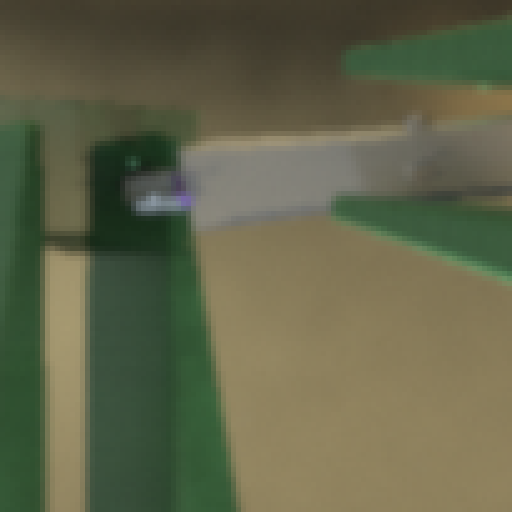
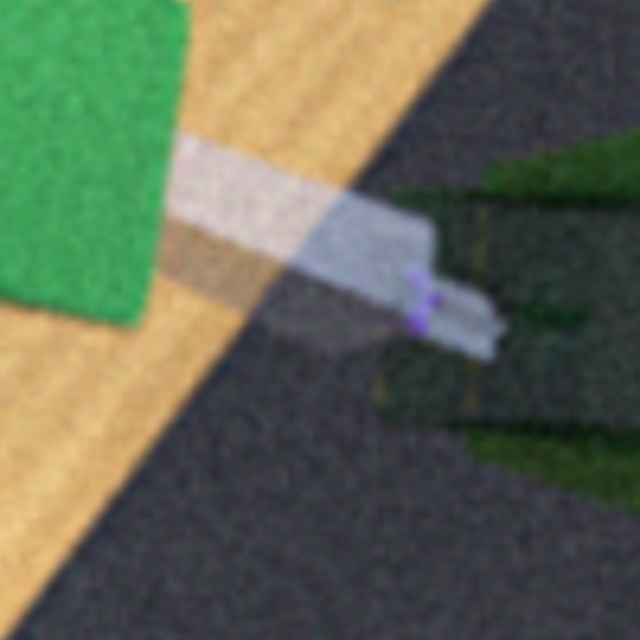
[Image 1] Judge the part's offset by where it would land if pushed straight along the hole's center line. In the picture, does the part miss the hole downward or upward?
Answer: It misses downward in the picture.
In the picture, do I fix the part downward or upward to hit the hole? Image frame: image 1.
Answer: Fix it upward in the picture.
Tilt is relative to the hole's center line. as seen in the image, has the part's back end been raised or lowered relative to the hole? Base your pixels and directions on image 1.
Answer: it's been raised.
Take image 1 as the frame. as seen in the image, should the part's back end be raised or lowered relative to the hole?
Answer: it should be lowered.
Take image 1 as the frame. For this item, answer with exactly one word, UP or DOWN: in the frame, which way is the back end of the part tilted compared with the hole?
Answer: UP
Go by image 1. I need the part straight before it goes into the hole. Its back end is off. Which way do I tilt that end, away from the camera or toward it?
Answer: Toward the camera.
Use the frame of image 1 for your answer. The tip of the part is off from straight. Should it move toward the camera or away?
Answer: away
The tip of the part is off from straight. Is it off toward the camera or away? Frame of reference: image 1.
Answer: toward
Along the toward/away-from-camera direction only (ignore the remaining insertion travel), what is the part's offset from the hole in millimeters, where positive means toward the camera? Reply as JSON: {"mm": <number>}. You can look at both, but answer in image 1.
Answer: {"mm": 1.3}
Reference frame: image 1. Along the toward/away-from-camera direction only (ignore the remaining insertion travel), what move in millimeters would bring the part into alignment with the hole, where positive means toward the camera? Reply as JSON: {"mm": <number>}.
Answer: {"mm": -1.3}
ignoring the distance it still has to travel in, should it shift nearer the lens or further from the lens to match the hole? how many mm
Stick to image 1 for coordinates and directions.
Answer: further from the lens, 1.3 mm
